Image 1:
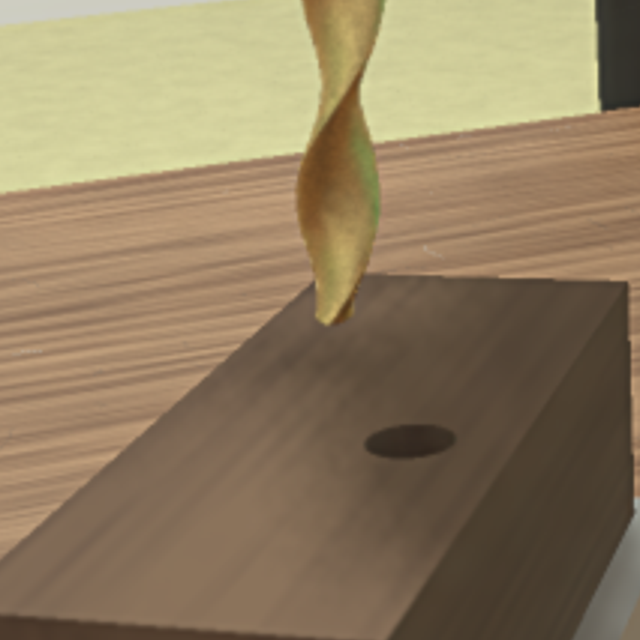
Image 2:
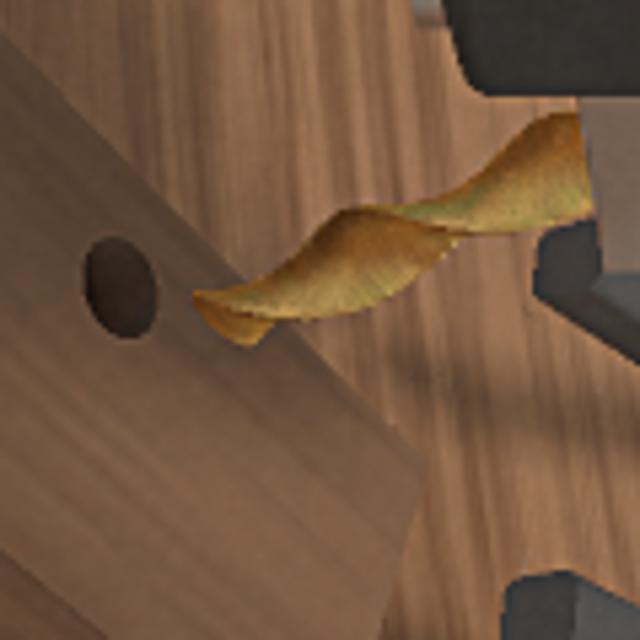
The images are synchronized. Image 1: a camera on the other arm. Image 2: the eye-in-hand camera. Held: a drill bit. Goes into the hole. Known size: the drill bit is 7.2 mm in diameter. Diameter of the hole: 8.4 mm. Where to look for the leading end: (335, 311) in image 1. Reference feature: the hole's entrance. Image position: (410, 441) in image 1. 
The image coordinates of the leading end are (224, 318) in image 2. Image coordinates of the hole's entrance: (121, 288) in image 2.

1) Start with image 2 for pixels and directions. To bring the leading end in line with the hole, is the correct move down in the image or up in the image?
Up
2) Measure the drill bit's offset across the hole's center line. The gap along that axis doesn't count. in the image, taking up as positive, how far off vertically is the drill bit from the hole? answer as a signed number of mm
-4.6 mm
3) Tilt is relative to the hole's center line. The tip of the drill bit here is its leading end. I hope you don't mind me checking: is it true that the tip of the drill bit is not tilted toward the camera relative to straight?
No
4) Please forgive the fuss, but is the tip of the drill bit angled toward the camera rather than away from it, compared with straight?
Yes
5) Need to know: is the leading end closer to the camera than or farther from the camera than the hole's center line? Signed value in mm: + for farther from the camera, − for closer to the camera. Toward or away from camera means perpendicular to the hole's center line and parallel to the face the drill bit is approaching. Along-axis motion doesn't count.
-3.0
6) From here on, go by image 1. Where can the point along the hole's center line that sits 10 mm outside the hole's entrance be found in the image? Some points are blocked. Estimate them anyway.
(400, 334)
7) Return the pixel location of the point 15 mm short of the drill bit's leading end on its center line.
(339, 137)
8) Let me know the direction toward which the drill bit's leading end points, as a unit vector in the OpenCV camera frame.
[-0.07, 0.87, 0.50]
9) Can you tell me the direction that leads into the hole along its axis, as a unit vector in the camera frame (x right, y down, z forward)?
[0.05, 0.86, 0.50]
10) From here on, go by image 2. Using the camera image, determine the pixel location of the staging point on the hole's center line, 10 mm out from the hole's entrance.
(208, 259)
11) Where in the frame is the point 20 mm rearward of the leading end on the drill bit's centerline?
(428, 225)
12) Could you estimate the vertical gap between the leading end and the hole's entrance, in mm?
12.5
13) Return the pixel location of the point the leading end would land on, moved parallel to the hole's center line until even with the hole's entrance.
(113, 351)
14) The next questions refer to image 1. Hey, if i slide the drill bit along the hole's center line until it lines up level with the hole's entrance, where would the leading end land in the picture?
(349, 445)
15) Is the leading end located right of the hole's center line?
No
